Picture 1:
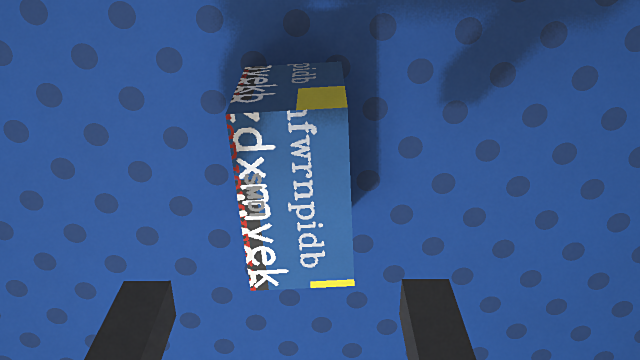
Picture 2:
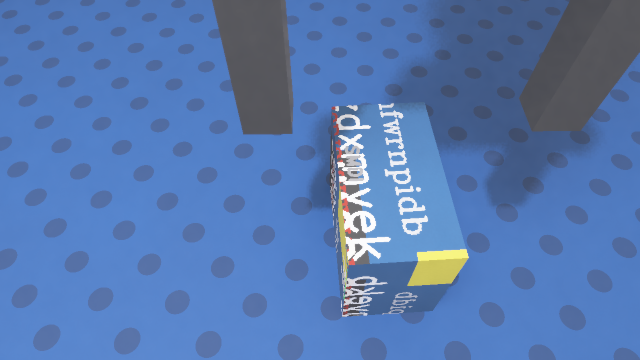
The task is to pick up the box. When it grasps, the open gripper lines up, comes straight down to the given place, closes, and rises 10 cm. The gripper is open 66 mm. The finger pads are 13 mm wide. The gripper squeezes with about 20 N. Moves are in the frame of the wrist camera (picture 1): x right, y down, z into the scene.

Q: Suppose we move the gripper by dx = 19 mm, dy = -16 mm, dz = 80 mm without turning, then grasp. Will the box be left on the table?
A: Yes.

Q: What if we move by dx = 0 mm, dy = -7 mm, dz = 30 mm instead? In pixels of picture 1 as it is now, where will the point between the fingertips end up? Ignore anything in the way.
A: (292, 258)

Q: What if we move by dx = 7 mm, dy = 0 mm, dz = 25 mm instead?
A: (311, 281)

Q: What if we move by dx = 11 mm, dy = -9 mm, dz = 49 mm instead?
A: (322, 246)

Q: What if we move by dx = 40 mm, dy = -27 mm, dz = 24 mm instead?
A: (411, 201)

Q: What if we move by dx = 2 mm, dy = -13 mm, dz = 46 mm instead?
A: (298, 235)

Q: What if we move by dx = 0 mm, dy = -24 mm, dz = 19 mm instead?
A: (290, 212)

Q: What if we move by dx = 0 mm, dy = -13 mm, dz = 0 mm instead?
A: (287, 253)

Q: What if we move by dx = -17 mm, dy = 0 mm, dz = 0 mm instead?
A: (227, 297)
